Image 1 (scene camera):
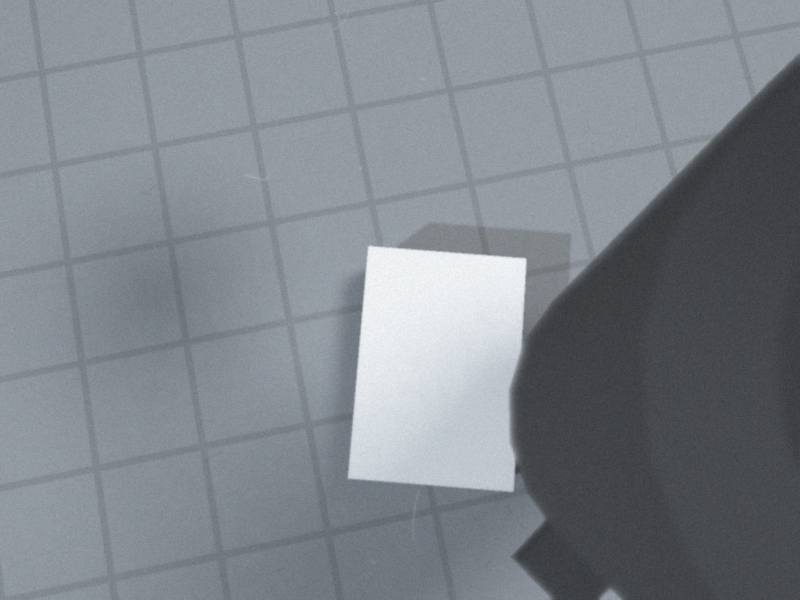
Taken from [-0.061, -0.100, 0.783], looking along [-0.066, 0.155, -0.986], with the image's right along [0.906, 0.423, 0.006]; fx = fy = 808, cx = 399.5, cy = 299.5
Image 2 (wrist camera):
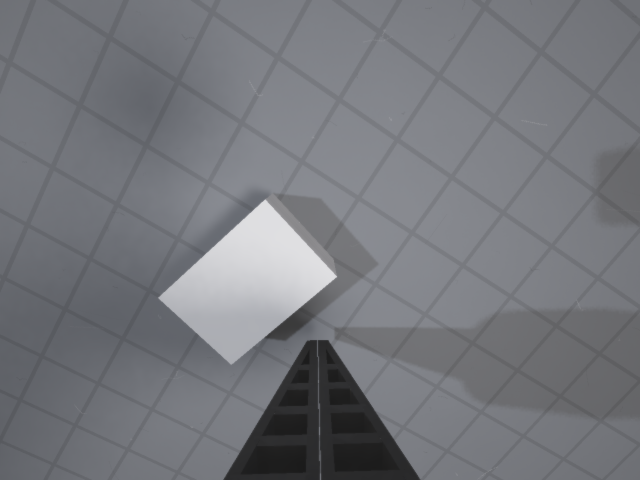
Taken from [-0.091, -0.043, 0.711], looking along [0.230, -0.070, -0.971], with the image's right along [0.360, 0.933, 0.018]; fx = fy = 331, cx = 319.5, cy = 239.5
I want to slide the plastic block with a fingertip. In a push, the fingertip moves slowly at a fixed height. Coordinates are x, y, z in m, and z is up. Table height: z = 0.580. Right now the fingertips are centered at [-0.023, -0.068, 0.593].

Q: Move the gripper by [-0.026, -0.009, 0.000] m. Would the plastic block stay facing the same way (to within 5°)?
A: Yes.
